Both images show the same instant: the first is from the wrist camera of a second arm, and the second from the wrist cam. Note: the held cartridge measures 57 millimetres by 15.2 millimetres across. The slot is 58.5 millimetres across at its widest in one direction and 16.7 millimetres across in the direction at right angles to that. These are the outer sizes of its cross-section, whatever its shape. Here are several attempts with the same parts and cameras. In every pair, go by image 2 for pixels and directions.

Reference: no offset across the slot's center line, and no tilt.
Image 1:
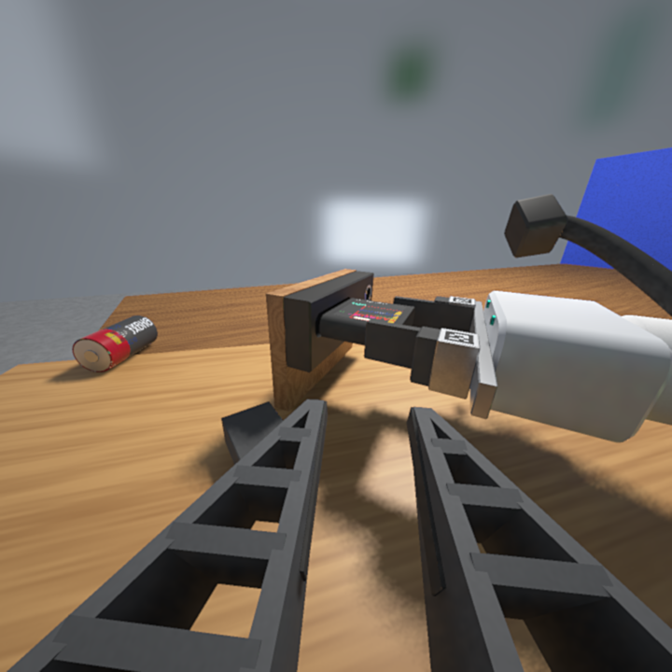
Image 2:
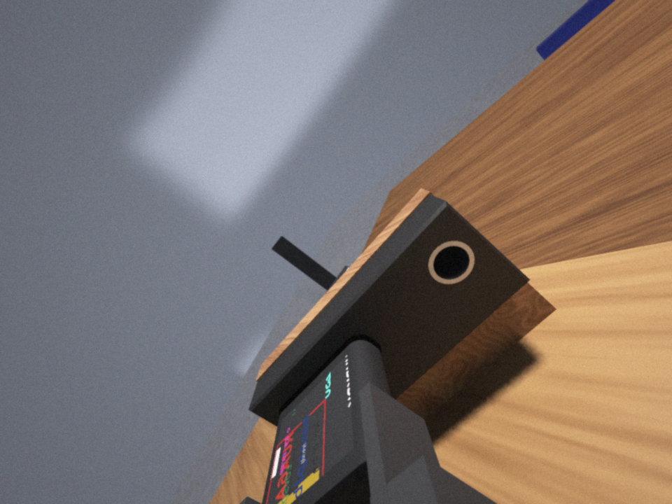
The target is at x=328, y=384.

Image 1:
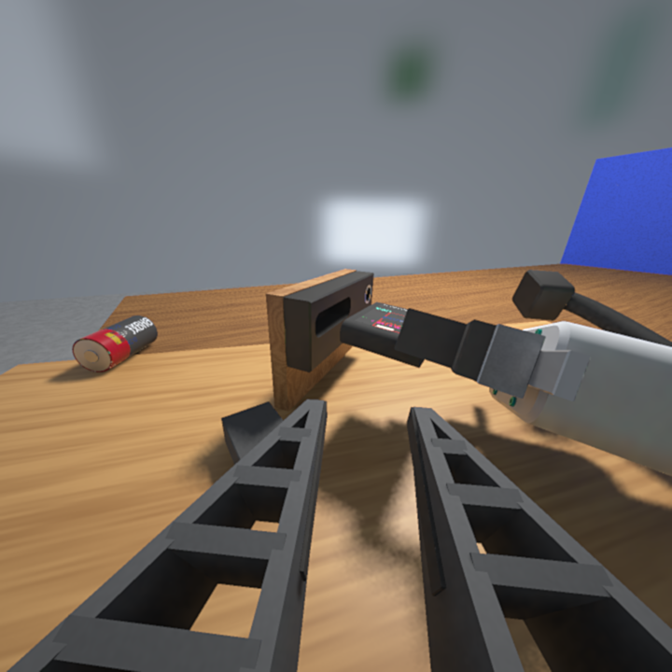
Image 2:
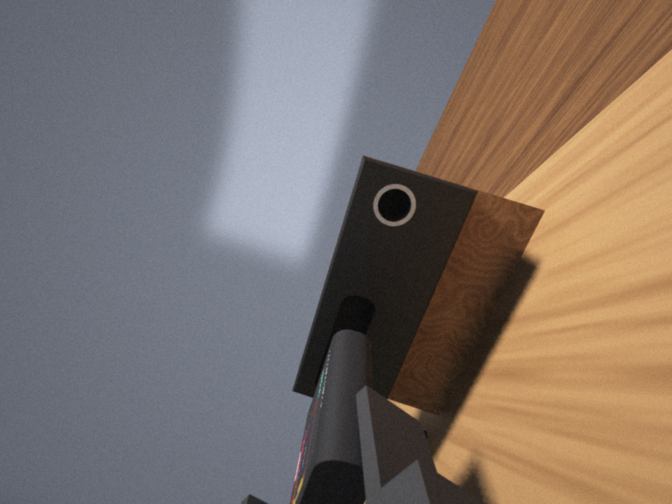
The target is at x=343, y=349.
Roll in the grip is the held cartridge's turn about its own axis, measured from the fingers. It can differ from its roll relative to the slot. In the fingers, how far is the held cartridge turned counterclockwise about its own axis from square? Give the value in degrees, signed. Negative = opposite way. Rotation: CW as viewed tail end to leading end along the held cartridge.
+24.8
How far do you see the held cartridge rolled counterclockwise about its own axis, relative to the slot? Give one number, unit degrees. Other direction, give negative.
+0.8
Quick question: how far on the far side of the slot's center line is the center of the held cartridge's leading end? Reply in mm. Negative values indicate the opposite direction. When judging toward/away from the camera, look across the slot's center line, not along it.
+3
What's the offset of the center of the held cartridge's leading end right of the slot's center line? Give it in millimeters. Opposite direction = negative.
-1
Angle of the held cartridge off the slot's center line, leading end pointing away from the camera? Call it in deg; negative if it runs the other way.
-6.5
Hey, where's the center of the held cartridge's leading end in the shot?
x=336, y=383

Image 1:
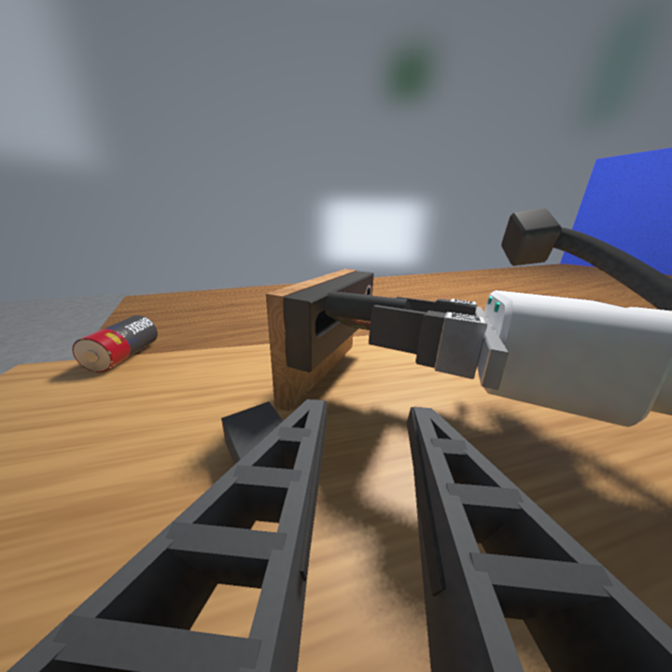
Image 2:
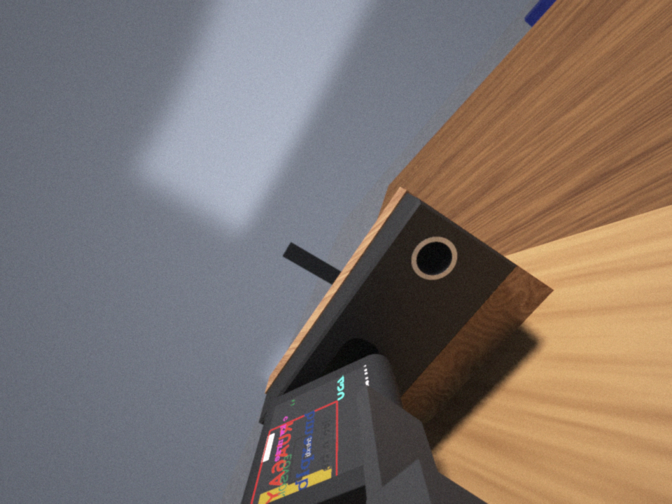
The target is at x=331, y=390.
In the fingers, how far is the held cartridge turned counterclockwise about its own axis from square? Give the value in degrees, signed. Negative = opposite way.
-21.1
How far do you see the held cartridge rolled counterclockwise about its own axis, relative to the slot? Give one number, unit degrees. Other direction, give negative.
-28.5
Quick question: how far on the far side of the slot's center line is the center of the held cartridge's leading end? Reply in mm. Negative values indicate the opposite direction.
-3
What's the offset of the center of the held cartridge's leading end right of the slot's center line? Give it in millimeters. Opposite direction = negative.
-1
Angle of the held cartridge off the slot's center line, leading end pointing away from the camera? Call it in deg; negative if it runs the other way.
+1.2
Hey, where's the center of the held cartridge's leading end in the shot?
x=329, y=390

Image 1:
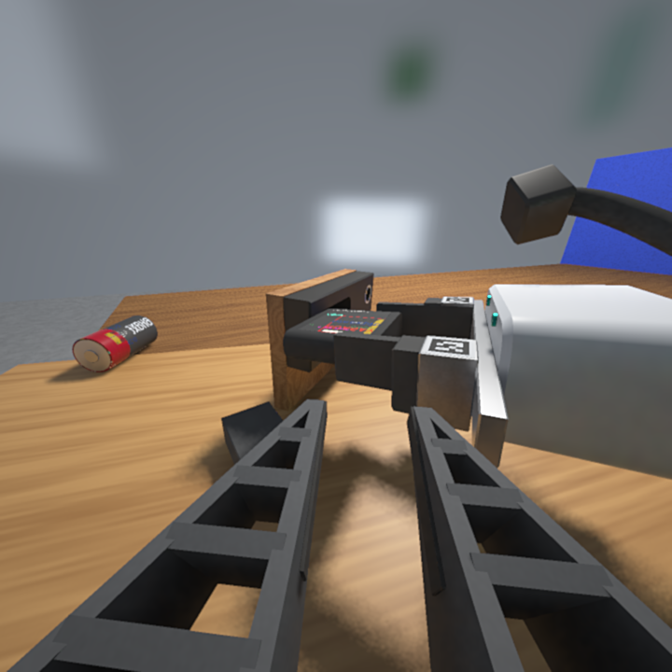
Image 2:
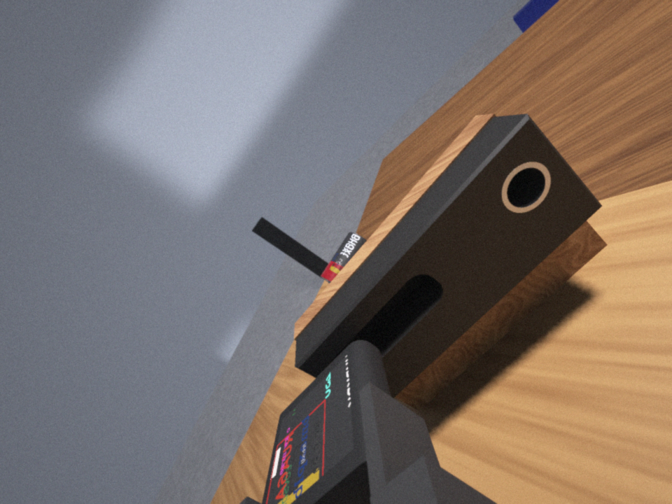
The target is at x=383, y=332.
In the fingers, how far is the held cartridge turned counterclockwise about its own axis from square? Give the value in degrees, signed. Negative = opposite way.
0.0
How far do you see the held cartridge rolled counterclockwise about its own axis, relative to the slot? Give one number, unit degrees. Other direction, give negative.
-0.9
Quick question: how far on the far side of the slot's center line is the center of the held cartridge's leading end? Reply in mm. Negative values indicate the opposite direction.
+22
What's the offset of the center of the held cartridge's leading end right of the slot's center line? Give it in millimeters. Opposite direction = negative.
-27
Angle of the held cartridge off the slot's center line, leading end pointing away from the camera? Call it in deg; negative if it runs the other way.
+4.4
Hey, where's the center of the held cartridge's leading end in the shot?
x=328, y=389

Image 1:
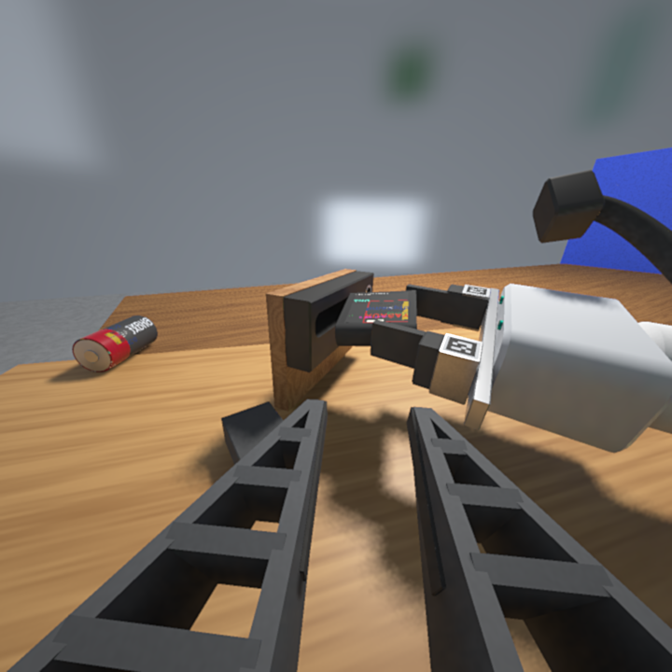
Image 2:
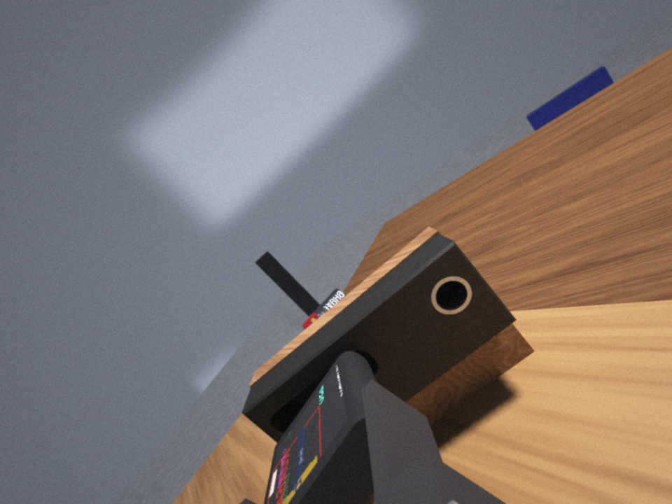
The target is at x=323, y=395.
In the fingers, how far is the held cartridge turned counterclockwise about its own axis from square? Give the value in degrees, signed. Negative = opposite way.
+4.4
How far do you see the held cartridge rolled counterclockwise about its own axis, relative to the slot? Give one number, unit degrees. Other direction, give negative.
+12.1
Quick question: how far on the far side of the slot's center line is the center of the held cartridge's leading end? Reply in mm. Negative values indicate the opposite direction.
0
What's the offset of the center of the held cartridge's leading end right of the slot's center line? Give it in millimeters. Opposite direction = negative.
0
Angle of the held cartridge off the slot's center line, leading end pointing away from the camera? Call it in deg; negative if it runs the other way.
+12.4
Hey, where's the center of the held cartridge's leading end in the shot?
x=322, y=409

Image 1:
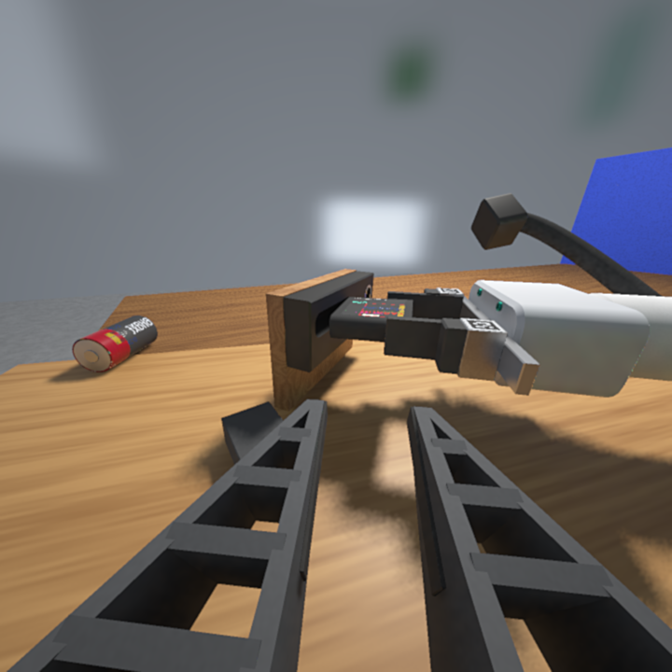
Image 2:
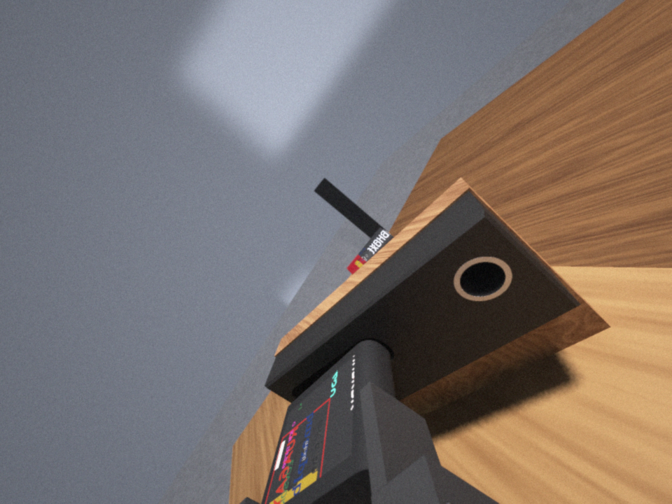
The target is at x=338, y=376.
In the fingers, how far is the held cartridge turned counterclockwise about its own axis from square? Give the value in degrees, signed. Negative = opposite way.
-0.4
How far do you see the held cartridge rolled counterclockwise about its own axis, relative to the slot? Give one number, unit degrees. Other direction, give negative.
+0.3
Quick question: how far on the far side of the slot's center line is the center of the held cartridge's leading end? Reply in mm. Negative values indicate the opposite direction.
0
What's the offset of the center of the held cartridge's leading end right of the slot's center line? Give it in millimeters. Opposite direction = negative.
-1
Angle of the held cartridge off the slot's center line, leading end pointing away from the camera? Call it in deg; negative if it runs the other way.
+9.3
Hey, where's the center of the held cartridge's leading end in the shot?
x=335, y=385
